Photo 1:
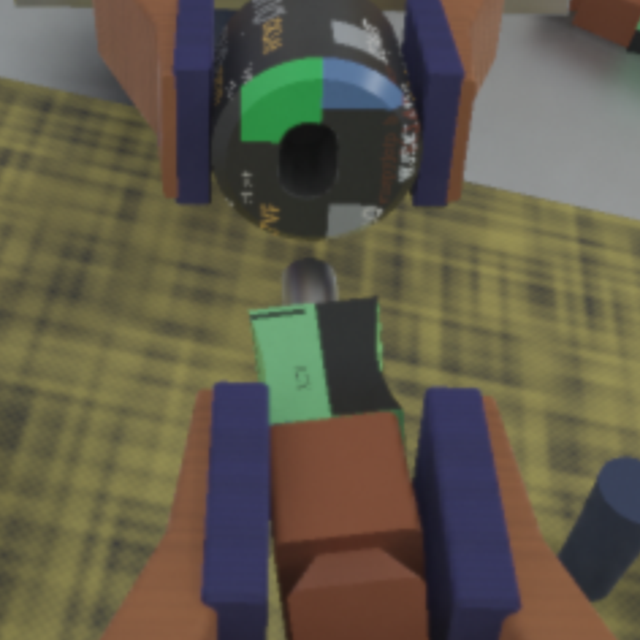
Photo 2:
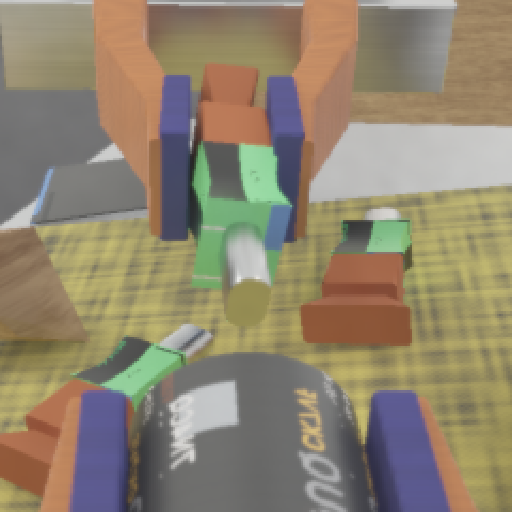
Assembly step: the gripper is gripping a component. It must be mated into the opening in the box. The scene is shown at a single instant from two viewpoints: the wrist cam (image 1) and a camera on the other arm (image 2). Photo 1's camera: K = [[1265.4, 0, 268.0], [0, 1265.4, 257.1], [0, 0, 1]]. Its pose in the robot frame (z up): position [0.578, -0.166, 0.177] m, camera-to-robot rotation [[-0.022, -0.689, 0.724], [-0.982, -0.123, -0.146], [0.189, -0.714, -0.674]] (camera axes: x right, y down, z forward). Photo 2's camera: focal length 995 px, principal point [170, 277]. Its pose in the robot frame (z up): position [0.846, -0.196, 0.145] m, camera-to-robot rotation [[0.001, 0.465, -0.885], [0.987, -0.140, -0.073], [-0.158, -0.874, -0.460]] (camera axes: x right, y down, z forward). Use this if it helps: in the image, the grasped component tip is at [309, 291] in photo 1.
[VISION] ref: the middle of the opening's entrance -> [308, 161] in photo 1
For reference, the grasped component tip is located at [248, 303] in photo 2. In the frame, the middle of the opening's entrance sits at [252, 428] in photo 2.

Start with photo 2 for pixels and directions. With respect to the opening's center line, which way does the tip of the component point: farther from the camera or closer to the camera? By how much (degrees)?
2 degrees farther

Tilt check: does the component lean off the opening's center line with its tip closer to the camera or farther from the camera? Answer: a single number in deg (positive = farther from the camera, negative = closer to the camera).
2

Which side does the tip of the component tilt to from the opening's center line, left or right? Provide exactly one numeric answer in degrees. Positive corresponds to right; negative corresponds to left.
2

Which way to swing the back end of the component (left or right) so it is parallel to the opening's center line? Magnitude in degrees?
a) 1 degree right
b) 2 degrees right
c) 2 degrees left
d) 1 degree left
b

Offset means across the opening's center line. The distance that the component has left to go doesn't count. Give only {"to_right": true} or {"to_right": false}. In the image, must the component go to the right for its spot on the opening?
{"to_right": false}

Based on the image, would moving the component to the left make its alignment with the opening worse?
No

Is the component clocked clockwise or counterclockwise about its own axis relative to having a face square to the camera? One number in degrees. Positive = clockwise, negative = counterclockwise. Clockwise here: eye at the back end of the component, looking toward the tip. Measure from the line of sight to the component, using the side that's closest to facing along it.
-17

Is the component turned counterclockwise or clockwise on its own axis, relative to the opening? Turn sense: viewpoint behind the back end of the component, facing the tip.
counterclockwise

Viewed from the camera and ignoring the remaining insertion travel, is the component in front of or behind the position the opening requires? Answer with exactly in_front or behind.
behind

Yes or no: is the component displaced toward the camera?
No

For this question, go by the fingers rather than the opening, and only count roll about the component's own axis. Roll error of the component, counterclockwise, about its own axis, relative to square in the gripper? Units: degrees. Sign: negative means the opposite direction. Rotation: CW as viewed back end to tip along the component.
8

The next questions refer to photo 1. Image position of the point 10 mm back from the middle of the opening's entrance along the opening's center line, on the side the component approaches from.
[312, 196]

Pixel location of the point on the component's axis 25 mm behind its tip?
[326, 415]

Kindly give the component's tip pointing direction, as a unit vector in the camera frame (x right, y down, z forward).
[-0.06, -0.56, 0.83]

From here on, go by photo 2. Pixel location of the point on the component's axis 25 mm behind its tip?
[236, 221]

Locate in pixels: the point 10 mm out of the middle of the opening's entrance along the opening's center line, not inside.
[247, 381]

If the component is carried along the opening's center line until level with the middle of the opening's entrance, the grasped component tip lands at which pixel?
[261, 434]

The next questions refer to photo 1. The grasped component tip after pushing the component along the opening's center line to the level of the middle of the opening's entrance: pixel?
[298, 168]
